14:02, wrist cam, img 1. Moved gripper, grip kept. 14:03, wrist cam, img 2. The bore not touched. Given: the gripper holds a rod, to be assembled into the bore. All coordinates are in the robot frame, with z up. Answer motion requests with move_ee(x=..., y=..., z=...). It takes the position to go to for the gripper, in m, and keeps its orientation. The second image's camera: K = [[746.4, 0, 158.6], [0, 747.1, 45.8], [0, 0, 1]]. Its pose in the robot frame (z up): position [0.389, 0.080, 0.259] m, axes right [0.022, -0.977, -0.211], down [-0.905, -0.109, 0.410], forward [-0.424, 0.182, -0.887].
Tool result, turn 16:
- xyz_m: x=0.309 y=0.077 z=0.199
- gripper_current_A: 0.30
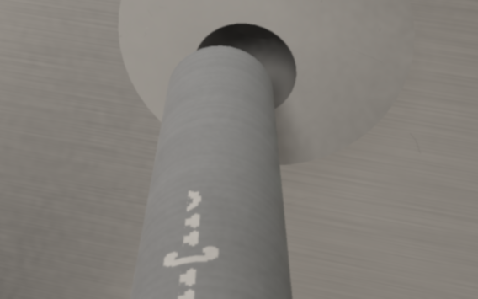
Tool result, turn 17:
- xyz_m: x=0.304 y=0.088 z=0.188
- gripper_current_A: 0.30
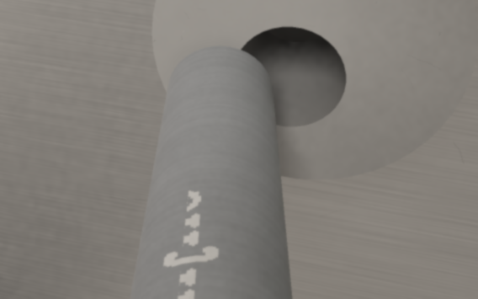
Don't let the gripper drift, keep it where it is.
move_ee(x=0.304, y=0.088, z=0.188)
